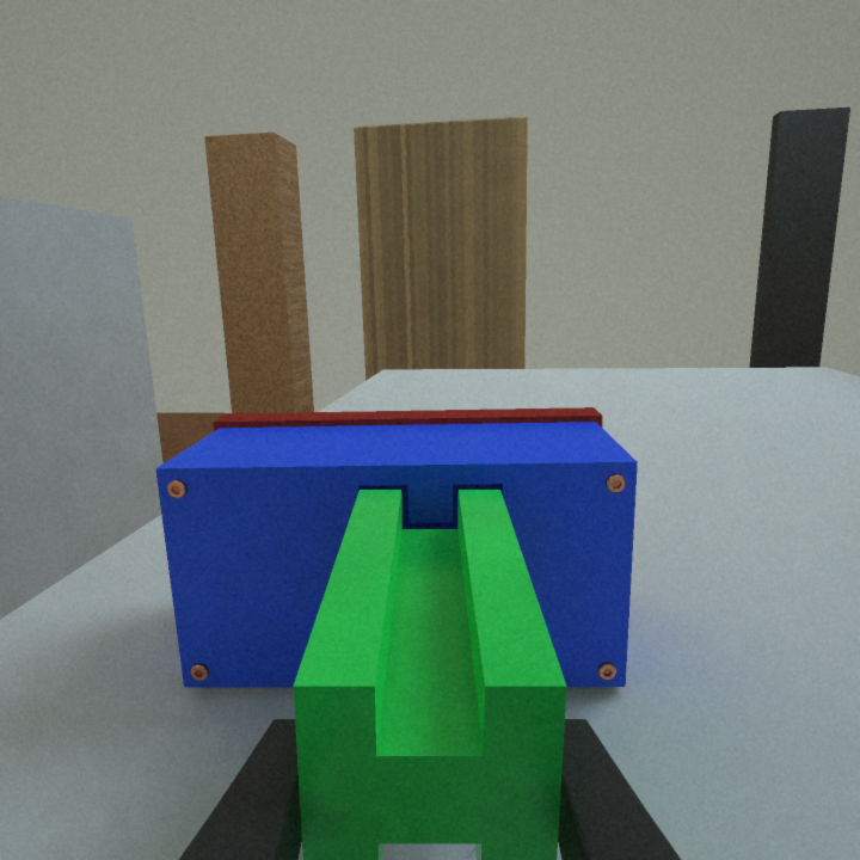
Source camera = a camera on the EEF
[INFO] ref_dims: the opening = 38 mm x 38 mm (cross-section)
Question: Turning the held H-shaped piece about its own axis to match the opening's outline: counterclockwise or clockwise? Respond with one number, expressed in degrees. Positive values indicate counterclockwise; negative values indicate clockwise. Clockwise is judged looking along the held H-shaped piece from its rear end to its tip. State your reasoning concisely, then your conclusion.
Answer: Across its tip, its midline runs from (361, 555) to (498, 555)
Matched to the opening, that would run from (361, 556) to (498, 553)
So it's rolled about 1° clockwise
So: 1
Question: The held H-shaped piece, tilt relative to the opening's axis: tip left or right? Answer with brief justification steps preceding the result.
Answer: Tip at (430, 555)
50 mm back along its center line: (430, 673)
If it were straight, that would be at (421, 673)
The difference has a component of 9.0 px right
At about 5.55 px/mm, that's 9.0 / 5.55 = 1.6 mm
Its rear end leans asin(1.6 / 50) = 2° that way, so its tip points left
So: left
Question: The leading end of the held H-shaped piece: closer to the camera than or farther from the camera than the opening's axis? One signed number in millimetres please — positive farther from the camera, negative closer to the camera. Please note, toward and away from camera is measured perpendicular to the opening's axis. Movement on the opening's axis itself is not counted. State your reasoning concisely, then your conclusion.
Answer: Tip at (430, 555), opening at (431, 552)
Gap along the axis ≈ 7.0 mm
Pushed straight in, it lands at (430, 544)
Its miss has a component of 7.7 px closer to the camera
Scale that way ≈ 3.45 px/mm
Offset = 7.7 / 3.45 = 2.2 mm
So: -2.2
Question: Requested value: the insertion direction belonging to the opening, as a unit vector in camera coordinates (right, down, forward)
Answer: [0.03, -0.23, 0.97]
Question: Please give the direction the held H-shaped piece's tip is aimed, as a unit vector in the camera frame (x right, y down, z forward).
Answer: [0.00, -0.23, 0.97]
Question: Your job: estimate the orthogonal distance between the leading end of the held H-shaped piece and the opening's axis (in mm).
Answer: 2.3
